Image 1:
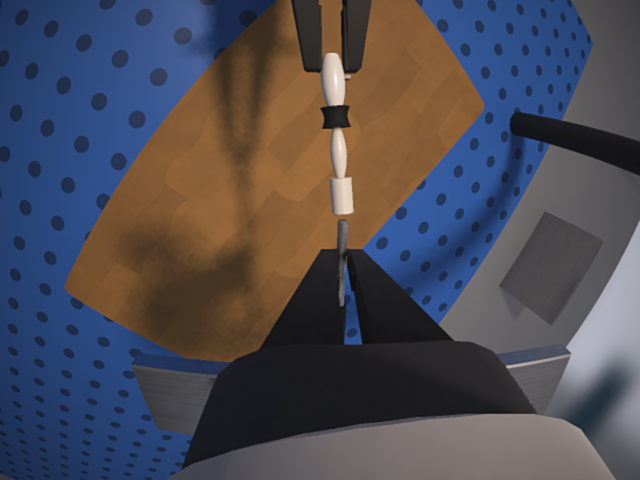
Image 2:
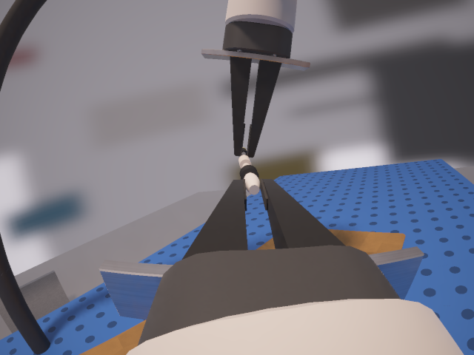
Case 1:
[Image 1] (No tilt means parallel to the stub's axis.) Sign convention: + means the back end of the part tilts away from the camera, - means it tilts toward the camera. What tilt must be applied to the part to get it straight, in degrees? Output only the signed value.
-7
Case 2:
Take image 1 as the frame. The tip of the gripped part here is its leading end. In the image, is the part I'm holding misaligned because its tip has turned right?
Yes
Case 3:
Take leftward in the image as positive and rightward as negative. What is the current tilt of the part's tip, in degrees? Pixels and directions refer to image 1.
-6°
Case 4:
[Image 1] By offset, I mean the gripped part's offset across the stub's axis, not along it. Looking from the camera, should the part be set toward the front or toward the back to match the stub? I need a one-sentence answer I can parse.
It should be set toward the front.
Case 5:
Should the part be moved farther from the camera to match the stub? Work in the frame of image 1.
No
